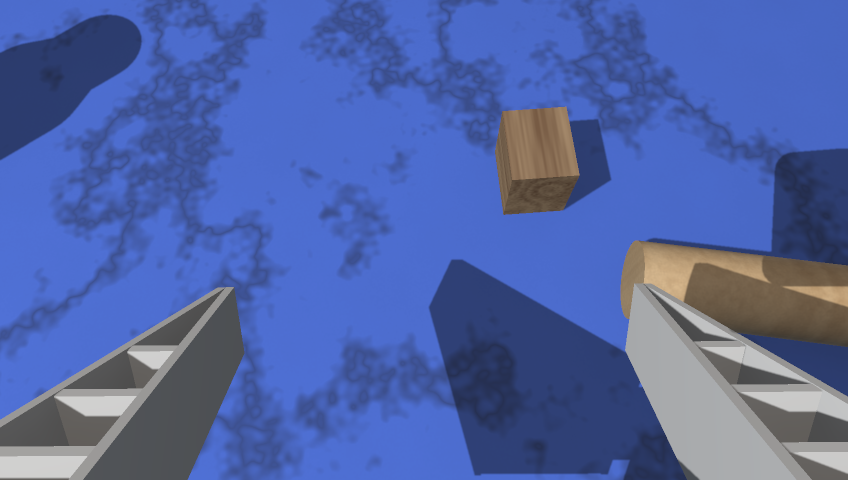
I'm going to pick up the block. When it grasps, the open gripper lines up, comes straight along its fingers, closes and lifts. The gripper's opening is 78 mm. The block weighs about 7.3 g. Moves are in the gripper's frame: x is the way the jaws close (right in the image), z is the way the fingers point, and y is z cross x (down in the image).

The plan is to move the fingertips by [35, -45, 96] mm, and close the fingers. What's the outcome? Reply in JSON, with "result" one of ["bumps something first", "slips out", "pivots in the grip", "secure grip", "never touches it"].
{"result": "never touches it"}

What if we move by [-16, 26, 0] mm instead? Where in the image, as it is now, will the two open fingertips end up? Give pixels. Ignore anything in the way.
[184, 426] and [542, 423]

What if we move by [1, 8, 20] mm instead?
[272, 305] and [602, 302]
